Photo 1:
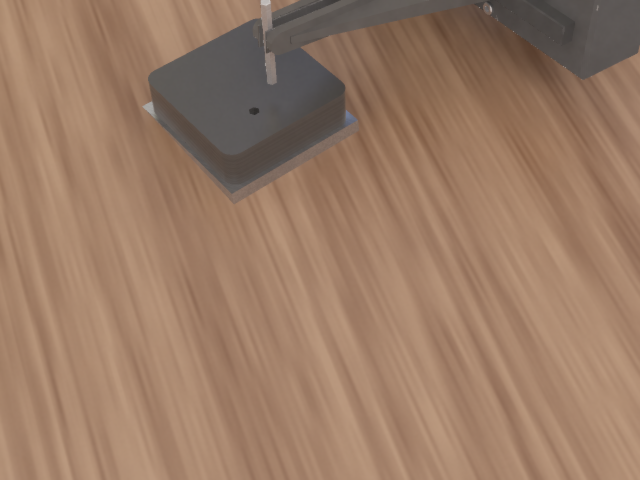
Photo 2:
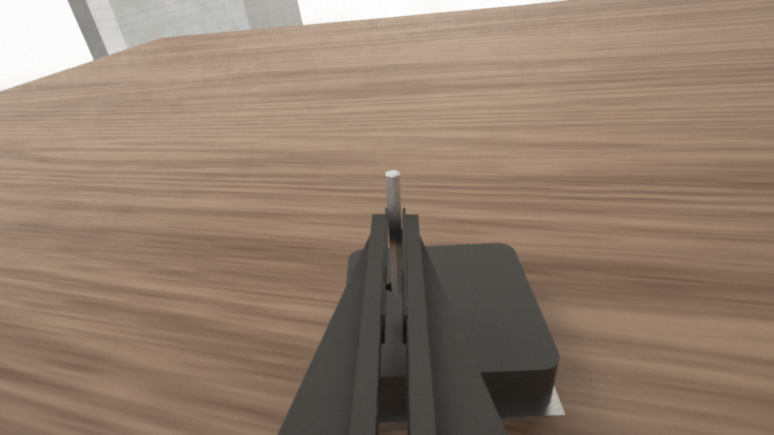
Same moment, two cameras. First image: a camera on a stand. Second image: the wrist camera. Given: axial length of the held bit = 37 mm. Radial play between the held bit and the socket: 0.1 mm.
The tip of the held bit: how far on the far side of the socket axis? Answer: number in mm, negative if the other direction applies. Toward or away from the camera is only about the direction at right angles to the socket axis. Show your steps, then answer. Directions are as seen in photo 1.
Photo 1: tip at [271, 81], socket at [254, 111]
Photo 2: tip at [397, 290], socket at [390, 287]
Let g be the gap along the axis, d the offset away from photo 1's camera, and s the offset to the right in photo 1
s ≈ 7.4 mm
In photo 1 it looks 9.9 mm out along the axis: 0.72 g + 0.69 d - 0.01 s = 9.9
In photo 2 it looks -1.1 mm out along the axis: 0.77 g - 0.35 d - 0.53 s = -1.1
Solving: g = 6.9 mm, d = 7.2 mm
So: 7.2

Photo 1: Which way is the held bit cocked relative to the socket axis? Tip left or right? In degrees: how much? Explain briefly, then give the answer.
Tip at [271, 81]
30 mm back along its center line: [266, 17]
If it were straight, that would be at [266, 17]
The difference has a component of 0.0 px left
At about 2.9 px/mm, that's 0.0 / 2.9 = 0.0 mm
Its tail end leans asin(0.0 / 30) = 0° that way
So: 0°

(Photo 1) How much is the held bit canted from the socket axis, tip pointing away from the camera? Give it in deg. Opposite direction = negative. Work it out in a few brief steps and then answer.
If it were straight, the held bit would be seen about 48° from end-on
It's seen about 48° from end-on
Its tail end leans 48 - 48 = 0°
So: 0

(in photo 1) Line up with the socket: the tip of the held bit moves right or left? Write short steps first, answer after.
Tip at [271, 81], socket at [254, 111]
Gap along the axis ≈ 6.9 mm
Pushed straight in, it lands at [273, 95]
Its miss has a component of 20.1 px right
Scale that way ≈ 2.73 px/mm
Offset = 20.1 / 2.73 = 7.4 mm
So: left
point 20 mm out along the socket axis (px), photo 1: [250, 69]
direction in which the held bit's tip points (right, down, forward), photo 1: [0.03, 0.64, 0.77]
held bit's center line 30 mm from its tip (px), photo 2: [393, 197]
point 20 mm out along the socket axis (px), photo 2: [387, 232]
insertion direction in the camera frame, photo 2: [0.05, 0.86, 0.52]
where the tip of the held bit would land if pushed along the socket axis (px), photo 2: [398, 309]
